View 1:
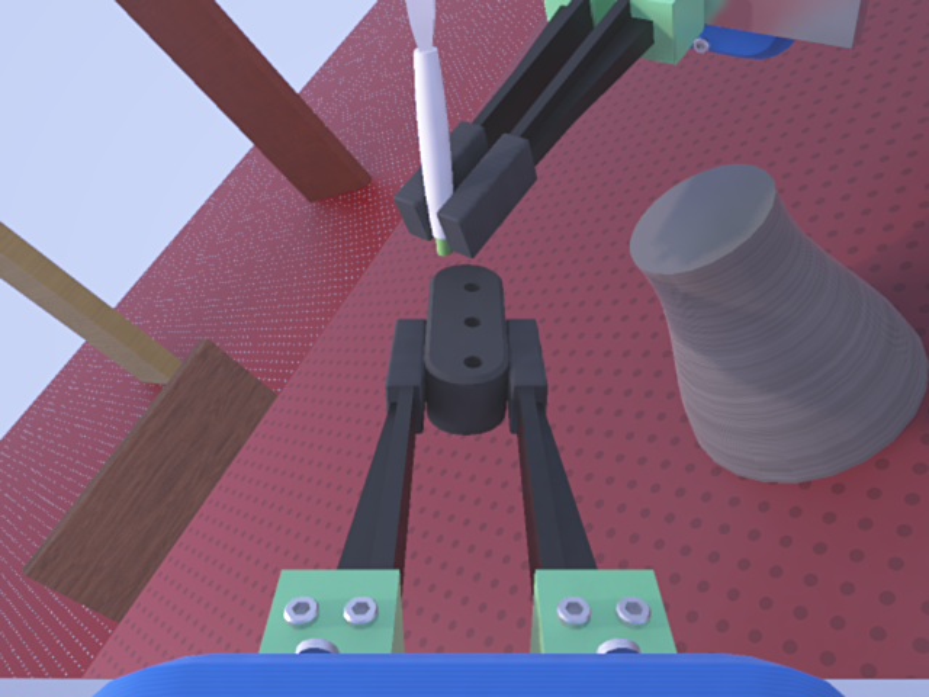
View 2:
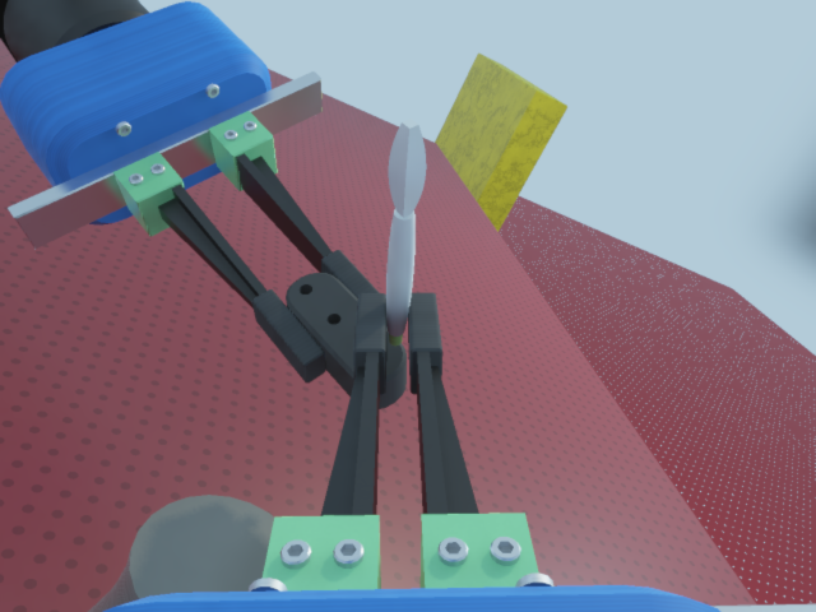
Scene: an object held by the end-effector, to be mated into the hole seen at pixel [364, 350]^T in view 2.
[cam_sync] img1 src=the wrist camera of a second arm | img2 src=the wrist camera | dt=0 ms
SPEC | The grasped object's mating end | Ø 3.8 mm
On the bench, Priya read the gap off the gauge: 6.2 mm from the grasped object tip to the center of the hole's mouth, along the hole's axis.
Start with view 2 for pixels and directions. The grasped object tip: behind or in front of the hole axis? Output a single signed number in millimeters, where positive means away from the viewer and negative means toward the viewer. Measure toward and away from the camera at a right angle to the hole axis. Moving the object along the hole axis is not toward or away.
-1.3
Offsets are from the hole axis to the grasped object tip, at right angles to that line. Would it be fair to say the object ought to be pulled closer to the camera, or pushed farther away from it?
pushed
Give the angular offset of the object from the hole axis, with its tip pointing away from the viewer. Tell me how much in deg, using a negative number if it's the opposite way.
-2
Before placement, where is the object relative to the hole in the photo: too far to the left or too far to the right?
It's too far to the right.
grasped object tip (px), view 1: (445, 252)
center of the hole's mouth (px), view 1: (472, 287)
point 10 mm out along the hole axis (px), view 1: (472, 252)
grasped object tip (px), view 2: (395, 340)
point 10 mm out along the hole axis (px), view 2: (362, 331)
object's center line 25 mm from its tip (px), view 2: (399, 282)
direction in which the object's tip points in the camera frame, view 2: [-0.06, 0.64, 0.77]
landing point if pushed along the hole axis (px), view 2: (395, 352)
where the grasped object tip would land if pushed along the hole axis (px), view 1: (445, 273)
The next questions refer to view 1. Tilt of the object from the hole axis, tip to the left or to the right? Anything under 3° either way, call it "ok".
right
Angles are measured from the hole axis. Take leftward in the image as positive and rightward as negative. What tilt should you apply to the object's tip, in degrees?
4°
